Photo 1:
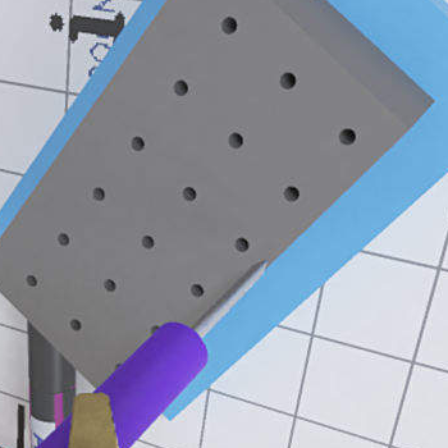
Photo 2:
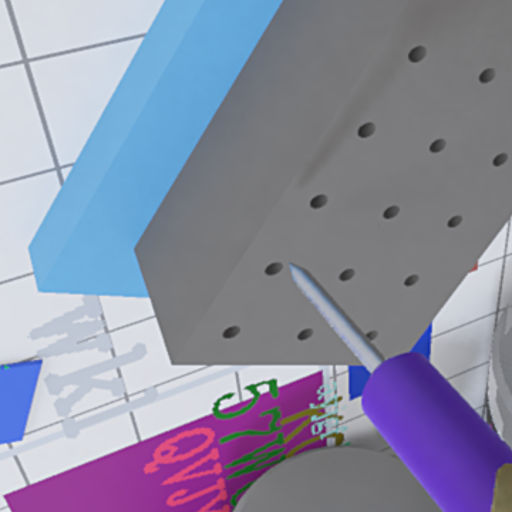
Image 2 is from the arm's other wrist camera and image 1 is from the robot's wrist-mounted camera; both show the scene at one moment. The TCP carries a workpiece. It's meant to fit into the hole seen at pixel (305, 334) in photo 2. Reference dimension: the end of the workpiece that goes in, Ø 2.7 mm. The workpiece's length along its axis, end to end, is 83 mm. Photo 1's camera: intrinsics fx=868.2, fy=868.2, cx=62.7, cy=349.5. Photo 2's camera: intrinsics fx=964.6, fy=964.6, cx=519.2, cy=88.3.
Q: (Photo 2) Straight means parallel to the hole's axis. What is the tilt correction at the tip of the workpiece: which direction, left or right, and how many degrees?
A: Right, 10°
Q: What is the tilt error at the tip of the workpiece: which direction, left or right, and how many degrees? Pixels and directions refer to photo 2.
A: Left, 10°
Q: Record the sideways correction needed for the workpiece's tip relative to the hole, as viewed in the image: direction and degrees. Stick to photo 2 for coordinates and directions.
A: Right, 10°
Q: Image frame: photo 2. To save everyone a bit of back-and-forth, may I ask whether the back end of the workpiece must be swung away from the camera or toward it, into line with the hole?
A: Away
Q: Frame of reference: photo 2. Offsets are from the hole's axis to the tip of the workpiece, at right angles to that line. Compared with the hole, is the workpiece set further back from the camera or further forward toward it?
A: Further forward
